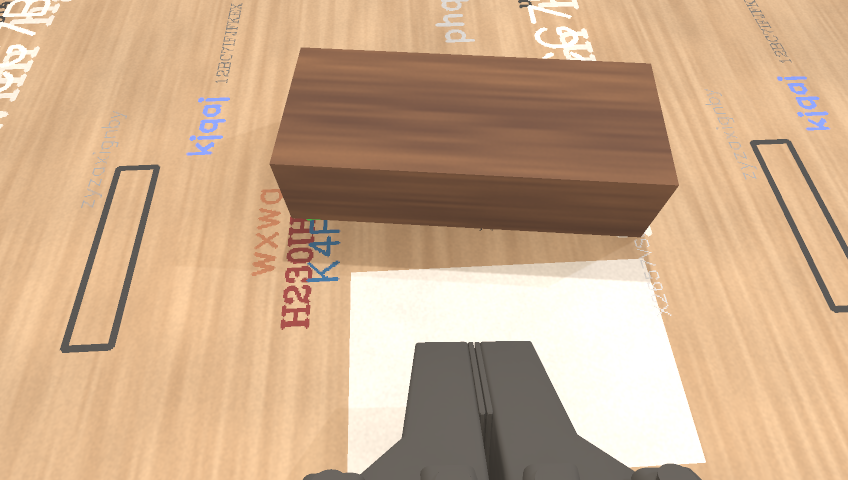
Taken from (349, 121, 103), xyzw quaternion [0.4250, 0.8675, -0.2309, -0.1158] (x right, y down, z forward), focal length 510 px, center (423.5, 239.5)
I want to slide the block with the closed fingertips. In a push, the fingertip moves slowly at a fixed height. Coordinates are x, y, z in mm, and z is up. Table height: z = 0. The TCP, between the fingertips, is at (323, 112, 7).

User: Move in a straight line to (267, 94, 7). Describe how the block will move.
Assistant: It slides, and turns counterclockwise by about 30° (seen from above).
